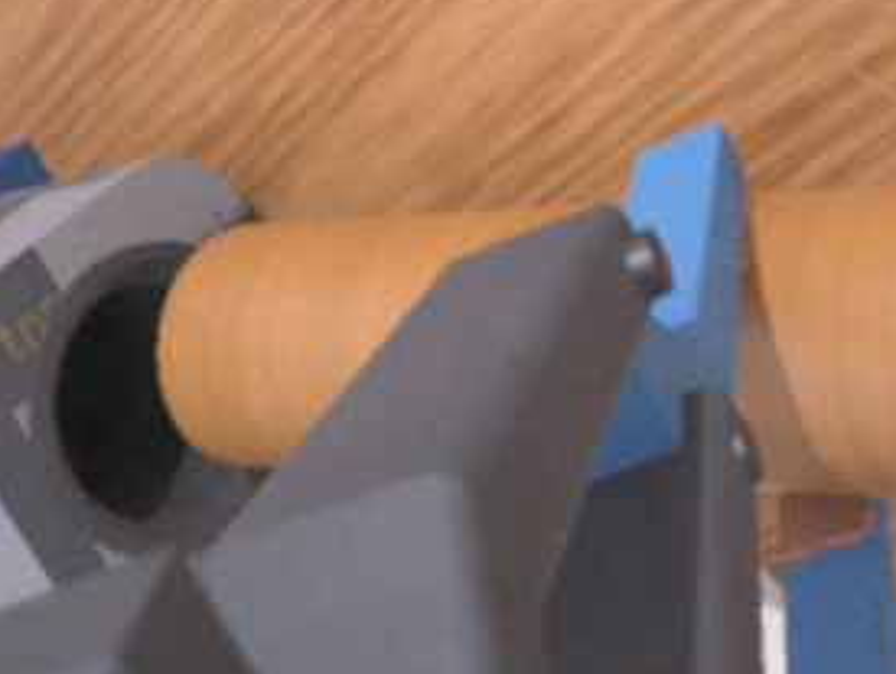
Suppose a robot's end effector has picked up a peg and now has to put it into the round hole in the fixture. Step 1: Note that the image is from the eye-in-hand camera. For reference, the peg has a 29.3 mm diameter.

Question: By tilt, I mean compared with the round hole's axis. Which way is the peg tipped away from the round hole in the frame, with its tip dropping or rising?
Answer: rising
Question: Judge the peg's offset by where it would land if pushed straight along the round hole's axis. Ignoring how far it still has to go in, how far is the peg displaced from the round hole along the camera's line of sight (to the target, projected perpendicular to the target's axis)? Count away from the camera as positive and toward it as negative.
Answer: +7.9 mm
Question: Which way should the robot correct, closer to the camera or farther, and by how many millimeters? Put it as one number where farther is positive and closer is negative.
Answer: -7.9 mm
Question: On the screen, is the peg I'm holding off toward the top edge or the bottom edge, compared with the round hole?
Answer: top
